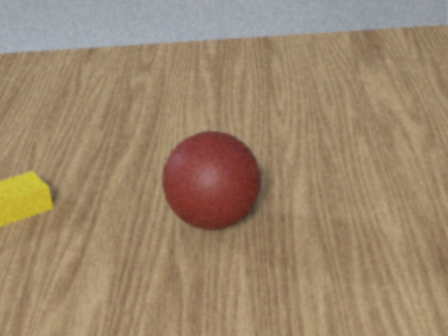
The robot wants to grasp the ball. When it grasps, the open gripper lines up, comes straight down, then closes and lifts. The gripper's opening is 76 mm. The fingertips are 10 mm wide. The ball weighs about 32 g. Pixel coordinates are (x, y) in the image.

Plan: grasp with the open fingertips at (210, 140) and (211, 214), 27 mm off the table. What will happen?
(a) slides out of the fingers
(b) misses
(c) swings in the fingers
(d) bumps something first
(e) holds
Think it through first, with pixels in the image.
Way in: clear.
The fingers overlap it by 20 mm from their tips.
Width at the pads: 45 mm
Once gripped, the pads press on it about 10° from head-on.
Weight: about 32 g
Center of mass: (211, 180), 1 mm horizontally from the middle of where it's gripped
The pads can hold that.
Answer: e
